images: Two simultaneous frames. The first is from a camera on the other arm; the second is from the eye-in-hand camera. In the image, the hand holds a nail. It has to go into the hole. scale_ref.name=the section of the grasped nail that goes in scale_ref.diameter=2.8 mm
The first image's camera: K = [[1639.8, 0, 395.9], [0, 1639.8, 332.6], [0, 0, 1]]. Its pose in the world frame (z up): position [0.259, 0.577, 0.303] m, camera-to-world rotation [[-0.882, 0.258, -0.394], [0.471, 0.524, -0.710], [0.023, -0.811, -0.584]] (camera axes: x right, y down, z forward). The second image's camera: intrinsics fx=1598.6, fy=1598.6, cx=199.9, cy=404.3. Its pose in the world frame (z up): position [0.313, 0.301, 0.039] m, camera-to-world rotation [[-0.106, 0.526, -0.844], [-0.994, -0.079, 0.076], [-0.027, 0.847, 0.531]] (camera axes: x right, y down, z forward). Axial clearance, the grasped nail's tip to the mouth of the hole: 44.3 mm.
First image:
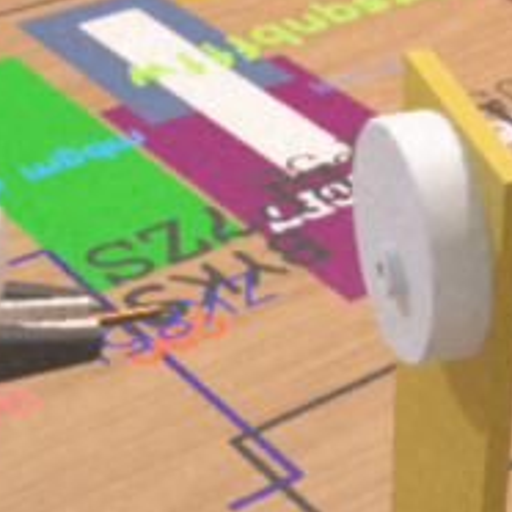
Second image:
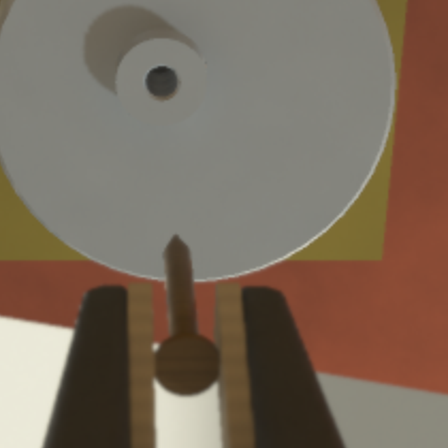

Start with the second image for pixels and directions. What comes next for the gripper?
It's lined up and straight, so guide it straight in.
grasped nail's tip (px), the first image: (173, 308)
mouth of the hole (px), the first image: (380, 271)
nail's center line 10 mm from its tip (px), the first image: (124, 317)
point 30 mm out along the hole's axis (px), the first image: (241, 295)
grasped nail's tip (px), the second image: (175, 235)
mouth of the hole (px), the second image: (161, 82)
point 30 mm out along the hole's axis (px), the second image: (170, 181)
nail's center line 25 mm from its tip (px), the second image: (186, 360)
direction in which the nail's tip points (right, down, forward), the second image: [-0.05, -0.53, 0.85]
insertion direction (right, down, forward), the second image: [-0.05, -0.53, 0.85]
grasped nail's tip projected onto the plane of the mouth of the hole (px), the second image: (161, 79)
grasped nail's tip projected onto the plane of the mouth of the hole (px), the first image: (380, 273)
